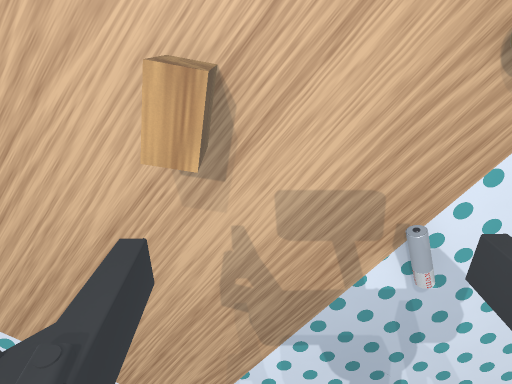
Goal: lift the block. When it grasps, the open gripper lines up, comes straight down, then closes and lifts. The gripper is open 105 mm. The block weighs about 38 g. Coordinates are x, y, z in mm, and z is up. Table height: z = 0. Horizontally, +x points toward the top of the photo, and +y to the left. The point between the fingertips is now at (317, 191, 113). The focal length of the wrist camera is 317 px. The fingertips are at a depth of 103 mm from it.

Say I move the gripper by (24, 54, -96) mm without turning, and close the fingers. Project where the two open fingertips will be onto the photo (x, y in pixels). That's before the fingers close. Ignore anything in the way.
(96, 120) and (283, 119)

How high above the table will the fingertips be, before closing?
17 mm

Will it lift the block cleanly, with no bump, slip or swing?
Yes.
